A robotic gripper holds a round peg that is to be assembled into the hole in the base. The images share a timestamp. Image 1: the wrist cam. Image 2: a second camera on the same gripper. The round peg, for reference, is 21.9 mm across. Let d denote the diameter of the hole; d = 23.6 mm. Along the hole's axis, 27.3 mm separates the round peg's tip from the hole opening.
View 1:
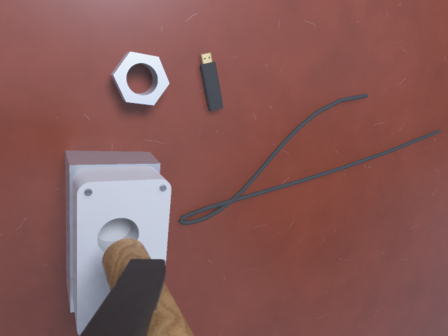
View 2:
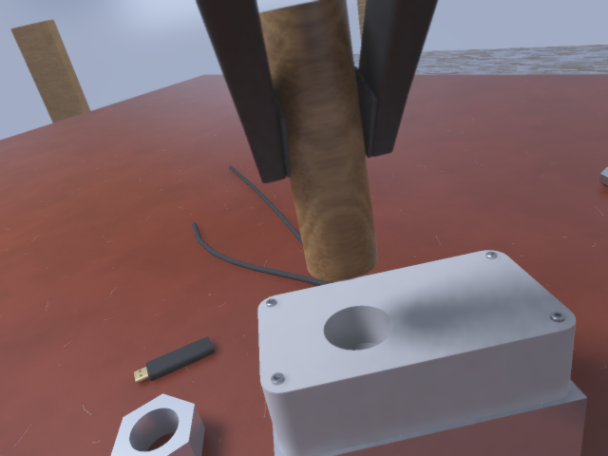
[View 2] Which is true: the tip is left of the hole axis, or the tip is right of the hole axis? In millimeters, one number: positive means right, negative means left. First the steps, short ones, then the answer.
Tip at (342, 261), hole at (357, 326)
Gap along the axis ≈ 27.3 mm
Pushed straight in, it lands at (353, 332)
Its miss has a component of 4.8 px left
Scale that way ≈ 2.98 px/mm
Offset = 4.8 / 2.98 = 1.6 mm
So: -1.6
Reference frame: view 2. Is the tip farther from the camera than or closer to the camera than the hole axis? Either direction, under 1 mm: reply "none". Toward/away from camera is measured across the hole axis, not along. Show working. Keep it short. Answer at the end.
View 2: tip at (342, 261), hole at (357, 326)
View 1: tip at (124, 258), hole at (118, 236)
Let g be the gap along the axis, d the offset away from view 2's camera, and s the offset to the right in view 2
s ≈ -1.6 mm
In view 2 it looks 19.9 mm out along the axis: 0.79 g + 0.62 d = 19.9
In view 1 it looks -1.5 mm across the axis (right is positive): 0.88 d - 0.48 s = -1.5
Solving: g = 27.2 mm, d = -2.6 mm
So: Closer
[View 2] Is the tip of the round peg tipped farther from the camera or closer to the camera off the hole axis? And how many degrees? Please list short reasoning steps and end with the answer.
If it were straight, the round peg would be seen about 60° from end-on
It's seen about 60° from end-on
Its back end leans 60 - 60 = 0°
So: 0 degrees
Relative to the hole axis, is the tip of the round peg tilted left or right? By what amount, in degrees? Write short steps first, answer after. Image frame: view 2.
Tip at (342, 261)
50 mm back along its center line: (315, 97)
If it were straight, that would be at (315, 97)
The difference has a component of 0.0 px left
At about 3.83 px/mm, that's 0.0 / 3.83 = 0.0 mm
Its back end leans asin(0.0 / 50) = 0° that way
So: 0 degrees
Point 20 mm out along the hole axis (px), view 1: (126, 253)
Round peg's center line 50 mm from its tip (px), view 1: (153, 324)
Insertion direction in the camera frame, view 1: [-0.47, -0.27, 0.84]
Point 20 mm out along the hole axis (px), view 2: (349, 276)
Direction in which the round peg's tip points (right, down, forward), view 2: [0.18, 0.89, 0.42]
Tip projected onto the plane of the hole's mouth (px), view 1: (114, 234)
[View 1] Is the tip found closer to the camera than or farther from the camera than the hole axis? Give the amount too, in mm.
Closer, 2.6 mm
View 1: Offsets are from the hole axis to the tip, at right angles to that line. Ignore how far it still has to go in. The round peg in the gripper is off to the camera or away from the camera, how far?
To the camera, 2.6 mm.
